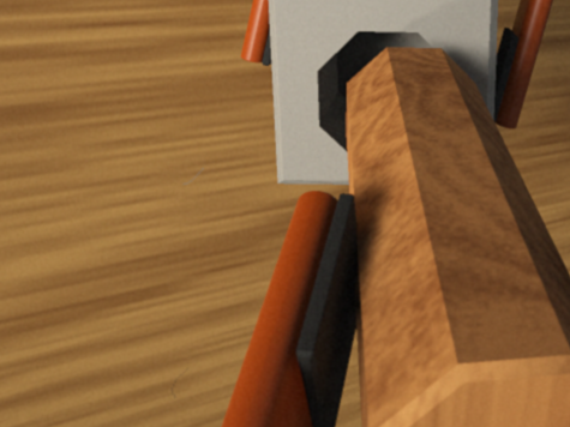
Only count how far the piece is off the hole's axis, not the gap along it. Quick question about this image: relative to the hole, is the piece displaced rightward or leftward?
It's displaced rightward.
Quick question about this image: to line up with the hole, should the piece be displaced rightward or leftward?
It should be displaced leftward.
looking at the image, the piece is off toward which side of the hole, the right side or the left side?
the right side
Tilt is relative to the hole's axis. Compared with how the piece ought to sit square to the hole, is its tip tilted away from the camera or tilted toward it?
Toward it
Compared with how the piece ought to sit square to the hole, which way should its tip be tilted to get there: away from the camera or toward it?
Away from the camera
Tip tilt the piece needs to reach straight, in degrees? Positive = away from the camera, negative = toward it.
+5°
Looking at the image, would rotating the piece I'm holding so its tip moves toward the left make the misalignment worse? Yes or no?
Yes
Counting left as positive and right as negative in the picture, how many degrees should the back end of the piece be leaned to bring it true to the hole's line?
11°
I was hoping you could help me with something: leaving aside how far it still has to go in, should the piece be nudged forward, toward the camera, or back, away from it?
back
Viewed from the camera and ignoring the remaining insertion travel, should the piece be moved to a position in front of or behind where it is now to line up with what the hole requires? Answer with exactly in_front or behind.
behind
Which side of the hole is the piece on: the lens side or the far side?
the lens side
